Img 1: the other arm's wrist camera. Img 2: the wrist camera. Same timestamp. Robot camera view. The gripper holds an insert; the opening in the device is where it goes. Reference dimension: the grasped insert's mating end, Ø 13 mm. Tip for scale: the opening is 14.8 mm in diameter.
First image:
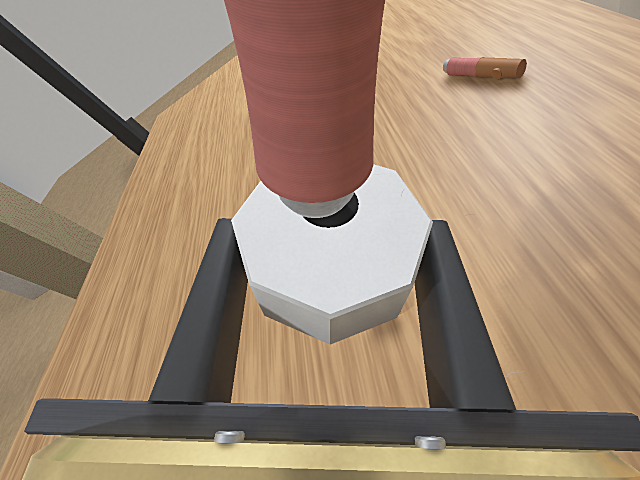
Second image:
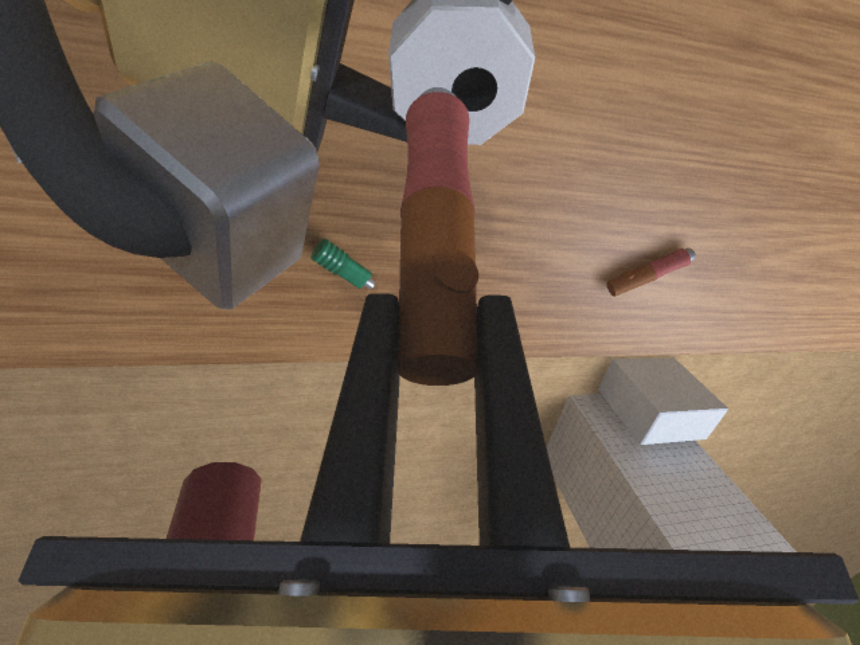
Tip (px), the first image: (316, 192)
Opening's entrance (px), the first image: (328, 203)
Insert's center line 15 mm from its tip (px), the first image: (311, 114)
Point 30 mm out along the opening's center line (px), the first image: (328, 85)
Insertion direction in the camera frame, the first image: [0.02, 0.56, 0.83]
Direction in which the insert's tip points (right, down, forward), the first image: [0.02, 0.57, 0.82]
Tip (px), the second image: (437, 105)
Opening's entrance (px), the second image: (474, 90)
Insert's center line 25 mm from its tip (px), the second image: (437, 165)
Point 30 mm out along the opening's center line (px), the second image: (477, 153)
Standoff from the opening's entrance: 18.9 mm
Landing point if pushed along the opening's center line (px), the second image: (438, 68)
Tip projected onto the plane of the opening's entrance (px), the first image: (319, 250)

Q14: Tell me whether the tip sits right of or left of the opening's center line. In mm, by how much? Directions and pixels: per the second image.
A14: 11.3 mm left

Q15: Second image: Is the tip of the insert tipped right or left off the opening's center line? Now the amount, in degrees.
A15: 1 degree left

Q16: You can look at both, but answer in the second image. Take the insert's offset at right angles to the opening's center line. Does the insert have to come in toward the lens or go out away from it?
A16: out

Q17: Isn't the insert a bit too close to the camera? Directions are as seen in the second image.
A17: Yes

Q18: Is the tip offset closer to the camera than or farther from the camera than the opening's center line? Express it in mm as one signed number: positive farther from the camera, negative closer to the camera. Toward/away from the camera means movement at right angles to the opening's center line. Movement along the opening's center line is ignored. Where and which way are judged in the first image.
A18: -13.5

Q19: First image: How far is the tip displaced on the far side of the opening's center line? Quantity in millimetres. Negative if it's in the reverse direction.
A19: -13.5
